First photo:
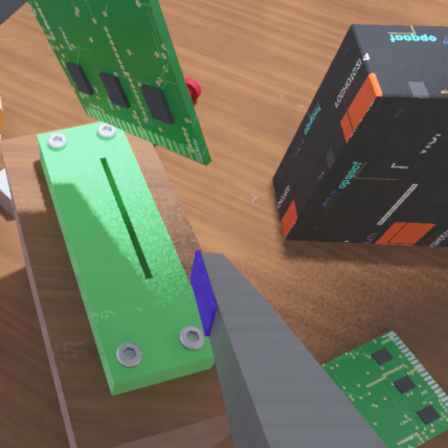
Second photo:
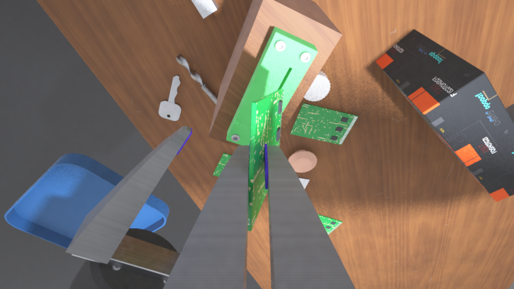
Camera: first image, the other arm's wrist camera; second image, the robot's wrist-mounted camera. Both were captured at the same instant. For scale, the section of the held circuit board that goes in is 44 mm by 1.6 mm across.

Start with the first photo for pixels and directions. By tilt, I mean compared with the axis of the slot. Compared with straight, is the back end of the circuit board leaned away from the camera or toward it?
Away from the camera
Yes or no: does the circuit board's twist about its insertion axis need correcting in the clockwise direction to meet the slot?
Yes
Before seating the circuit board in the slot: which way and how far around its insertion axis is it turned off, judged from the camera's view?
counterclockwise 24°
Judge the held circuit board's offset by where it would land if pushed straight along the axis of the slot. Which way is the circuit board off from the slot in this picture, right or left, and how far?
Right, 2 mm
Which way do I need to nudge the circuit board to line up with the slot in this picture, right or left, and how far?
Left, 2 mm
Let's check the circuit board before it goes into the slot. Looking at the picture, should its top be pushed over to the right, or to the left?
Right
